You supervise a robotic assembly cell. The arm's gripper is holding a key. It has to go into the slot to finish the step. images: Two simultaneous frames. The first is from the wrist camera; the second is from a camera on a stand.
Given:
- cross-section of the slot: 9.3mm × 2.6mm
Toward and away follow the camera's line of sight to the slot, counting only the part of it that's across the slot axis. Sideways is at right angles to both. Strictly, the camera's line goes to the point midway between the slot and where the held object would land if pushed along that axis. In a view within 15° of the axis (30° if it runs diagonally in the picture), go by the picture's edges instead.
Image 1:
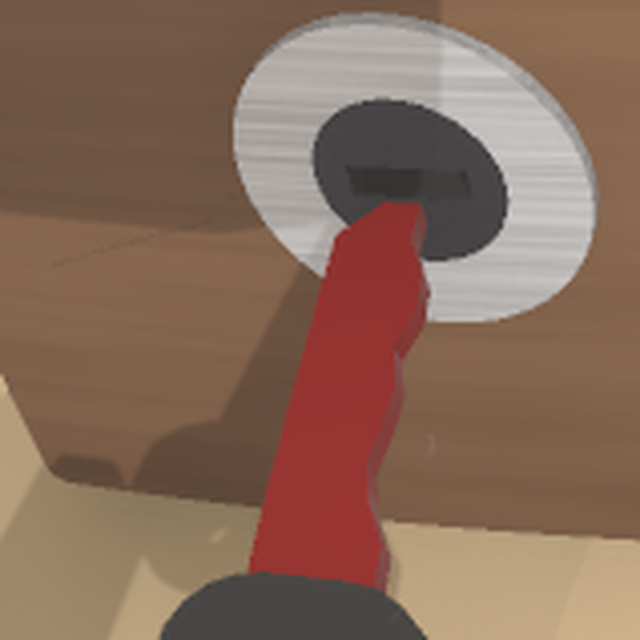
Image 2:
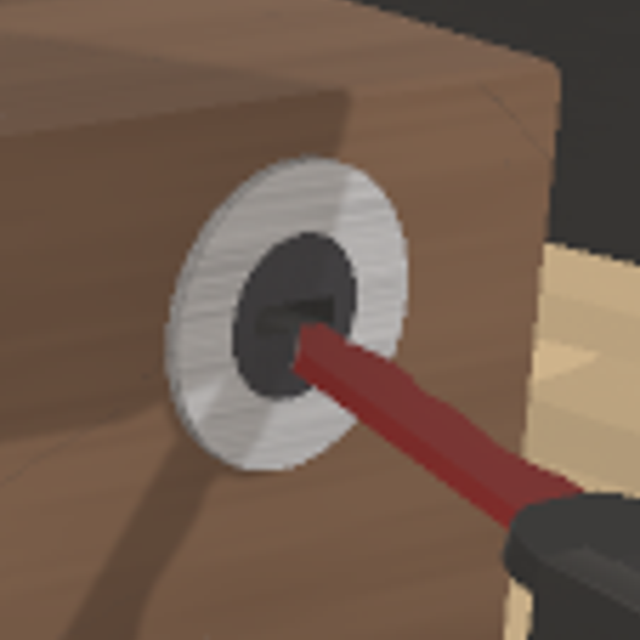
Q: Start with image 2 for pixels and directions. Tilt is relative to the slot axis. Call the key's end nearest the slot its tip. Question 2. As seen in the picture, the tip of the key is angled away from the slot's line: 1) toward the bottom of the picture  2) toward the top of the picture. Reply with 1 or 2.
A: 2
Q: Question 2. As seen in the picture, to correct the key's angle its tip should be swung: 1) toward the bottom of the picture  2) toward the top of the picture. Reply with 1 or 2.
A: 1
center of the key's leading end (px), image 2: (308, 335)
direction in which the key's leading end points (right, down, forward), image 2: [-0.57, -0.43, 0.70]
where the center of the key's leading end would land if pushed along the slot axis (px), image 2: (293, 330)
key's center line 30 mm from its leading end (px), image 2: (558, 519)
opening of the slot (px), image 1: (409, 182)
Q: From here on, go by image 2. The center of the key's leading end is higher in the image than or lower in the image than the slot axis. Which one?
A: lower
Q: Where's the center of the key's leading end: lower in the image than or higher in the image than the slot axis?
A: lower
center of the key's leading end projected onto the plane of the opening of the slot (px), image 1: (413, 196)
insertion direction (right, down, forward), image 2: [-0.60, -0.19, 0.77]
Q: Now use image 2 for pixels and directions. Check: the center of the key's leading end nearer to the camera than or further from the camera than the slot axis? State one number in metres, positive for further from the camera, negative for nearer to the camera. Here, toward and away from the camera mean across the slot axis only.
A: 0.0005
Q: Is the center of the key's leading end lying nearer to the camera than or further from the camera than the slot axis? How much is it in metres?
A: further, 0.0005 m
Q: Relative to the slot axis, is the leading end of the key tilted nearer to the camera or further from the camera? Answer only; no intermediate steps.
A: nearer
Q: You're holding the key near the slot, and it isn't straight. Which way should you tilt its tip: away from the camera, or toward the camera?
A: away
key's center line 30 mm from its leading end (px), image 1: (313, 598)
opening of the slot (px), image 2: (294, 316)
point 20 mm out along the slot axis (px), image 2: (468, 381)
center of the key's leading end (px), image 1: (406, 211)
